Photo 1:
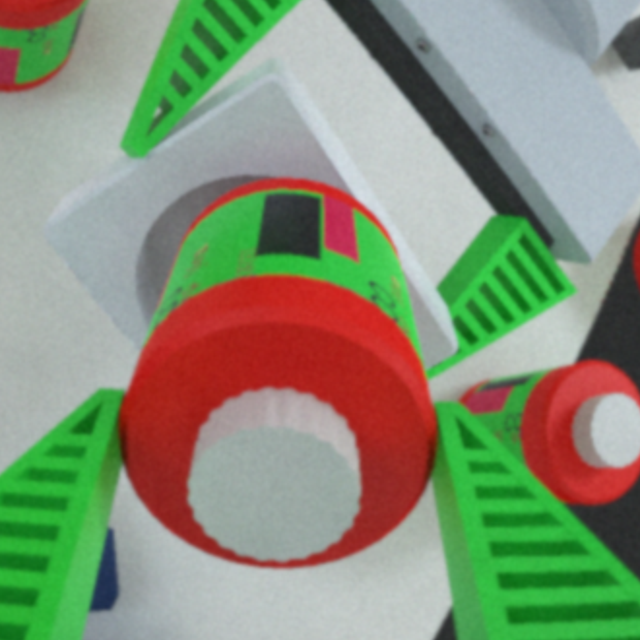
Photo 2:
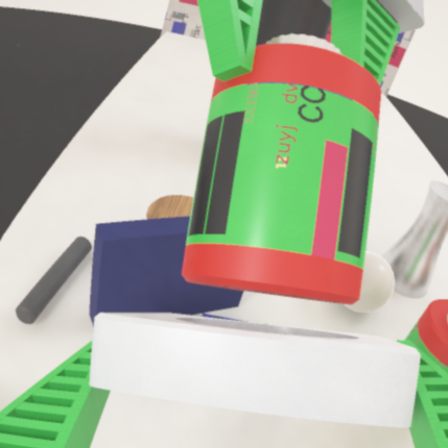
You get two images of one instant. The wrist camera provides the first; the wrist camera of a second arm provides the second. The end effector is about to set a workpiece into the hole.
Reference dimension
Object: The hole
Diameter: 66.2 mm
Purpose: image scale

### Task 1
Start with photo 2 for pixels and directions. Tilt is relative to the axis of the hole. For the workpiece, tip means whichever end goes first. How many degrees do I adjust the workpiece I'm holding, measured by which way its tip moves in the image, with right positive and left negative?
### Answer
2°

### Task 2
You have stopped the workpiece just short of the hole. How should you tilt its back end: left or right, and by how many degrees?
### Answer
Left, 2°

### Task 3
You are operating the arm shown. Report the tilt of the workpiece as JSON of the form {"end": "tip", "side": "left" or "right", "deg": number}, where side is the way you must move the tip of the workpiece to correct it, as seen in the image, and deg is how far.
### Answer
{"end": "tip", "side": "right", "deg": 2}

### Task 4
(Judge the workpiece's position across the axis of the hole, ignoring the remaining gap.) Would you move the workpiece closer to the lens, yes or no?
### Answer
No

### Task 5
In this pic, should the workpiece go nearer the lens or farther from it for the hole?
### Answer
Farther
